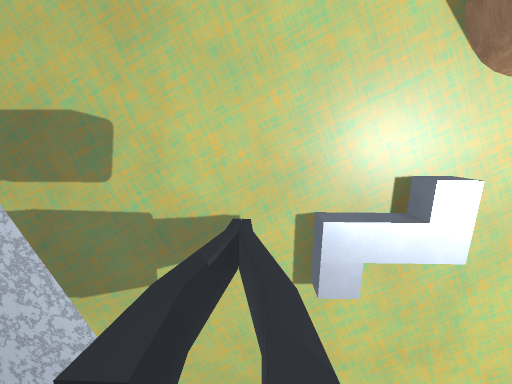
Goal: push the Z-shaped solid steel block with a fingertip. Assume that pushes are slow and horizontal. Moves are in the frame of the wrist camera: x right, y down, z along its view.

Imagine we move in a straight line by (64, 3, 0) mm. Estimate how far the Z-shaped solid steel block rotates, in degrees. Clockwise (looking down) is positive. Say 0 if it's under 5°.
0
